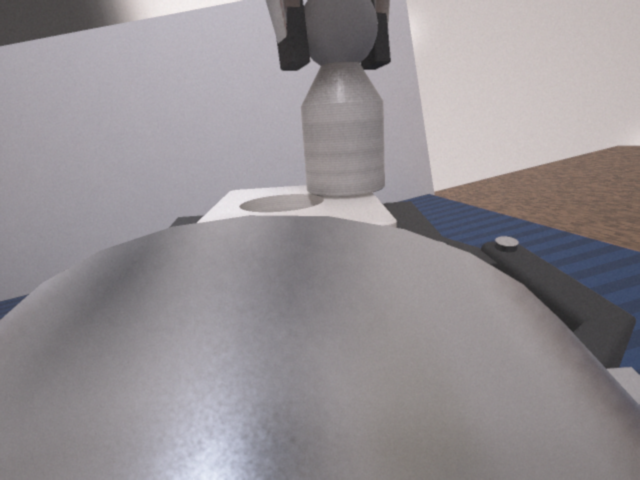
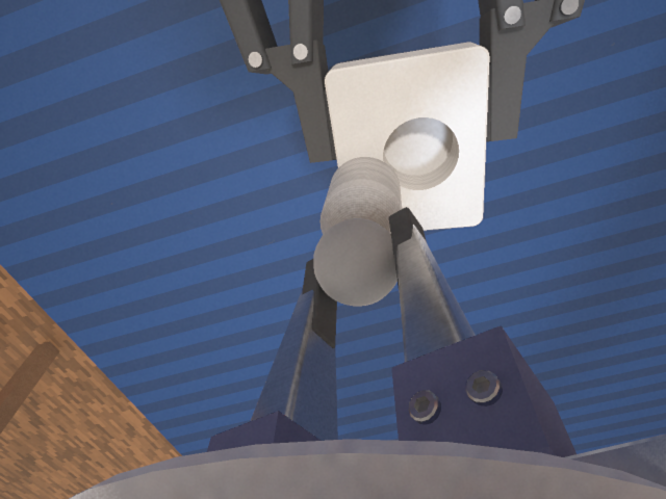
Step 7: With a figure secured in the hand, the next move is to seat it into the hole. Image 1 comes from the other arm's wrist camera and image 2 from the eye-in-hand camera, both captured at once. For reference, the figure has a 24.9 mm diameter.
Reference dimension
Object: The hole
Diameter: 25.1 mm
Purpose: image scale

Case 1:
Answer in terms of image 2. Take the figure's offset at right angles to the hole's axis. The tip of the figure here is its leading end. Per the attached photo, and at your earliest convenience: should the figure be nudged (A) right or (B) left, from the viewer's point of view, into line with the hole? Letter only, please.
A
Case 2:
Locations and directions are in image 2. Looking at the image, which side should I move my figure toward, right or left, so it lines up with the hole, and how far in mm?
Right, 19.5 mm
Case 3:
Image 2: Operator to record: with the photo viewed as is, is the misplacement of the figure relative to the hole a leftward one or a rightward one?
Leftward
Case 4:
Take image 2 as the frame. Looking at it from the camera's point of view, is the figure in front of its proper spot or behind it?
behind
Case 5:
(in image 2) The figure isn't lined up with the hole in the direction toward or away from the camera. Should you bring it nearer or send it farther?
Nearer
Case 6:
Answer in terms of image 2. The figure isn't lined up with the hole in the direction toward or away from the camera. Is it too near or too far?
Too far
